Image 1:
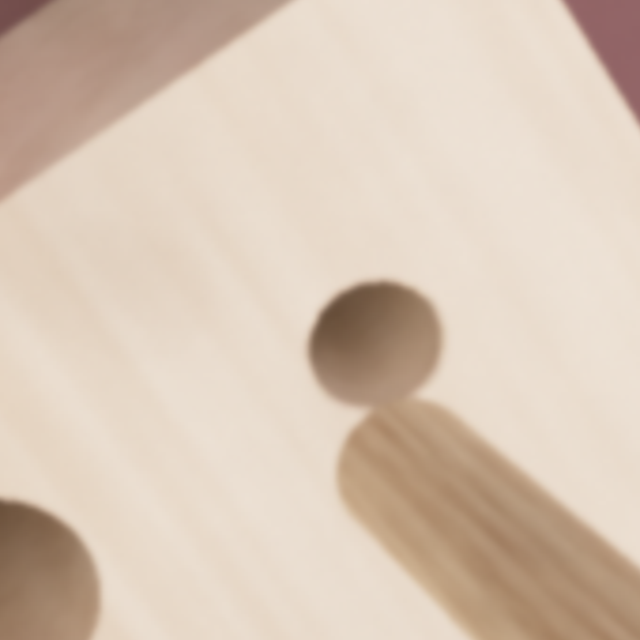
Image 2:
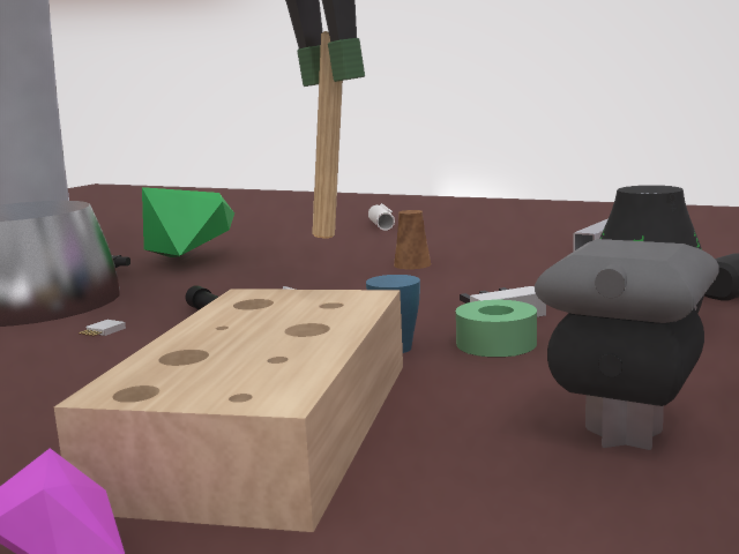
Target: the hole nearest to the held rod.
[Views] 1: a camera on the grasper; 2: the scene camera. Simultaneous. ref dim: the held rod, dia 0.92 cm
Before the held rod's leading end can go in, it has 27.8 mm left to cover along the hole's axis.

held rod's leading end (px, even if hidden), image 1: [401, 463]
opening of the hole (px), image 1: [375, 346]
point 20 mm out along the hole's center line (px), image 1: [450, 451]
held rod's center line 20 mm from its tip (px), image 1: [519, 572]
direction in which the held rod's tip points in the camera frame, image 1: [-0.15, -0.26, 0.95]
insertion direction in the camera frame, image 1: [-0.07, -0.34, 0.94]
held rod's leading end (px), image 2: [323, 236]
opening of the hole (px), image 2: [331, 305]
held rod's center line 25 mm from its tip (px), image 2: [326, 175]
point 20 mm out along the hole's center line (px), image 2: [328, 257]
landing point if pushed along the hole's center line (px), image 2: [327, 301]
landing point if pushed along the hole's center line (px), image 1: [303, 315]
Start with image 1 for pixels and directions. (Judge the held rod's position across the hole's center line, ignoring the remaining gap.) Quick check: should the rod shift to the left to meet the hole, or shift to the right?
It should shift to the right.
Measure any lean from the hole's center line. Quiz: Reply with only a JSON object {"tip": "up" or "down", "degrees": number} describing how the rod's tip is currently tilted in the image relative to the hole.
{"tip": "down", "degrees": 5}
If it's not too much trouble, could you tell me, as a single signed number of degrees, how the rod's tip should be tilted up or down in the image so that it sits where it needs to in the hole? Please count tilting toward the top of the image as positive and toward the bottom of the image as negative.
+5°
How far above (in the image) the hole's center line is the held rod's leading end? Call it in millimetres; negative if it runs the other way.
2
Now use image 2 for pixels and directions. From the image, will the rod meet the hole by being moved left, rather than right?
No
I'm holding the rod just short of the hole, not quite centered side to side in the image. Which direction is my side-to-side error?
Leftward.
